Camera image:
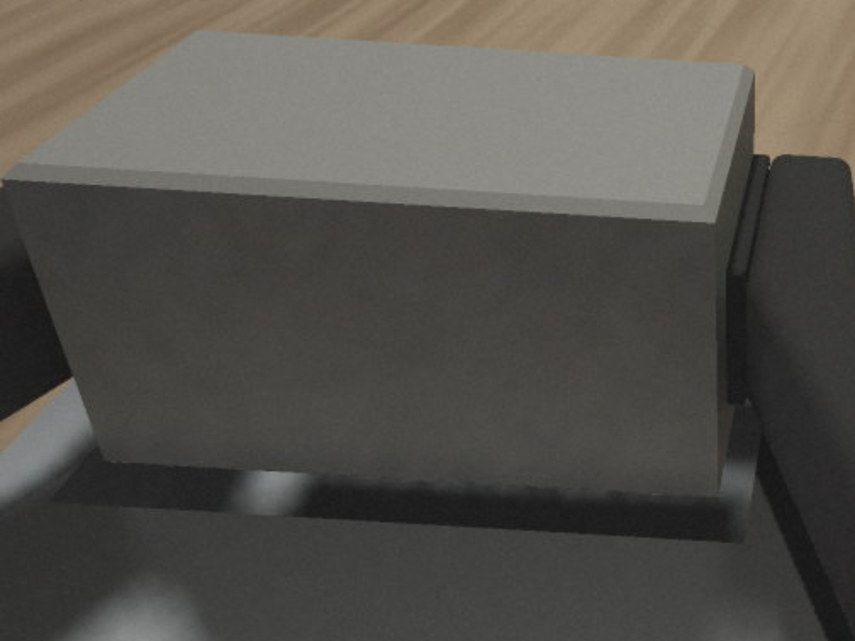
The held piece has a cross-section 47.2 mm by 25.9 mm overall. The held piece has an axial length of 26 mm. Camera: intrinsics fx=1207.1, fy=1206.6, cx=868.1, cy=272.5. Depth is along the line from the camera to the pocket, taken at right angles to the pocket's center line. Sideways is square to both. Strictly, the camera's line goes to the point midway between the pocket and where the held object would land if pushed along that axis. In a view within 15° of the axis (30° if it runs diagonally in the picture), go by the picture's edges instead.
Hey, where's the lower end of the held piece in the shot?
(464, 385)

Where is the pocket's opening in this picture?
(460, 396)

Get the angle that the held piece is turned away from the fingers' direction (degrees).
90°

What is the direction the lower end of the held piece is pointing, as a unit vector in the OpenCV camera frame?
[-0.06, 0.84, 0.53]

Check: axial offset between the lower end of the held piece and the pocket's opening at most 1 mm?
yes

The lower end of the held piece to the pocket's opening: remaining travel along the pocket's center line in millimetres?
0.2 mm

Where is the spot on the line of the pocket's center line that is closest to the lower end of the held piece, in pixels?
(460, 394)

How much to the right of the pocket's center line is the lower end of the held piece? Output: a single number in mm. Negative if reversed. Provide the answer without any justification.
0.5

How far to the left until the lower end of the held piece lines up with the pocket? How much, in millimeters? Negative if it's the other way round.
0.5

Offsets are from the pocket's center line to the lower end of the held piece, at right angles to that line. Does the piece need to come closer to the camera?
Yes.

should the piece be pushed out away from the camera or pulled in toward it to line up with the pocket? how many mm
pulled in toward the camera, 1.2 mm

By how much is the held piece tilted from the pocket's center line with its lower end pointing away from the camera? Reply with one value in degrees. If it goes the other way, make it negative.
0

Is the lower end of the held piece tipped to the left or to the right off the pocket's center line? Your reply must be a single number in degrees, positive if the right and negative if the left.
0

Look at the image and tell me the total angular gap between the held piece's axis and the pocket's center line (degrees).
0°
